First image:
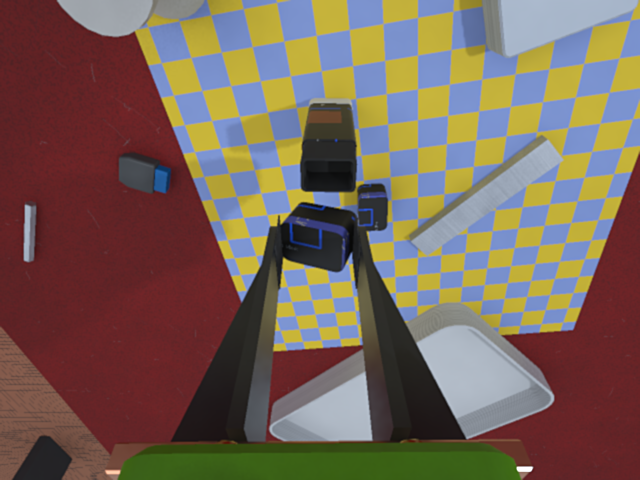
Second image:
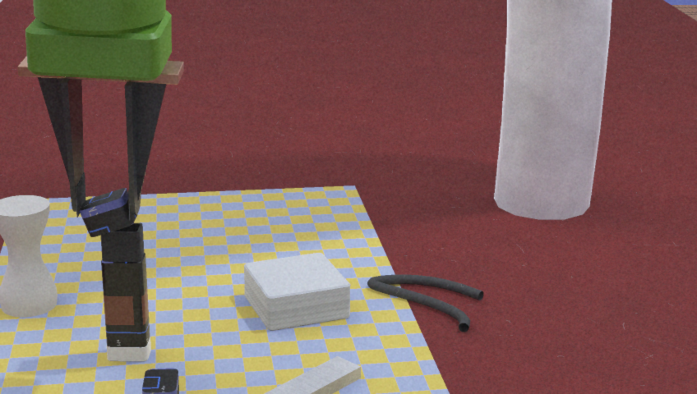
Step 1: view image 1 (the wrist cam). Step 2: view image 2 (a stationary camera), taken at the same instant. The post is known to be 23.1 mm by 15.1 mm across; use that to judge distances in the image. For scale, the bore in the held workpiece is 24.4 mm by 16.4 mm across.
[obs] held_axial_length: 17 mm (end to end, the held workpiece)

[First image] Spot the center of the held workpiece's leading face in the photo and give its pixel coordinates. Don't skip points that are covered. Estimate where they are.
[326, 225]

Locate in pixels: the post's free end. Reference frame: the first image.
[328, 175]

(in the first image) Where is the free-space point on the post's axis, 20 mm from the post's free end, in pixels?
[327, 200]

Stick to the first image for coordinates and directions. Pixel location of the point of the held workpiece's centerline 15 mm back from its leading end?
[313, 244]

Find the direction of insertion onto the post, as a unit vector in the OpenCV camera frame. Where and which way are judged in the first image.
[0.04, -0.59, 0.80]

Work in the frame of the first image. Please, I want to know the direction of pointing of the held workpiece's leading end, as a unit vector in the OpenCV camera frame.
[0.36, -0.55, 0.76]

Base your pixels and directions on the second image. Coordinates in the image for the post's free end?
[121, 227]

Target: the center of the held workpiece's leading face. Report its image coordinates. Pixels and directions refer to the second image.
[114, 225]

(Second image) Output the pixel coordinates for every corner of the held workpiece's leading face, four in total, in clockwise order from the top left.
[96, 226], [138, 213], [133, 225], [89, 239]

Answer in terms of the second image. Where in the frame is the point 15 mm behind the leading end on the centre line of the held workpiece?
[104, 202]

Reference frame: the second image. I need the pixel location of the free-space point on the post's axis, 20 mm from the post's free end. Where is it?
[119, 195]

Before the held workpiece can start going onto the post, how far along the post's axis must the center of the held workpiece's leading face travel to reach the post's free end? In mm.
8.6 mm

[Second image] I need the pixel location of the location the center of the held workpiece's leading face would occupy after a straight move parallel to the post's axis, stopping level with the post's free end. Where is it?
[115, 239]

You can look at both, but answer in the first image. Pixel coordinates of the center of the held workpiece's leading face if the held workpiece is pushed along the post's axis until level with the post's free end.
[327, 214]

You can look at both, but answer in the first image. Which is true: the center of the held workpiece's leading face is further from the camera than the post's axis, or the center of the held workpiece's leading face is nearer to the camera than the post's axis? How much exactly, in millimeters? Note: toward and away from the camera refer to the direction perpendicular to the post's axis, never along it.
further, 18.5 mm

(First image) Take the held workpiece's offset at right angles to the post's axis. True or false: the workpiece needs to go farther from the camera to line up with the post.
False

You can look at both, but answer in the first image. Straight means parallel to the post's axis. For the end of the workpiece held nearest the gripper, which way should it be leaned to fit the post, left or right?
right

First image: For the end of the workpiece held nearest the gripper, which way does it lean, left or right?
left

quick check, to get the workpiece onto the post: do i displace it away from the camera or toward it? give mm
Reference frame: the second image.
away from the camera, 18.0 mm
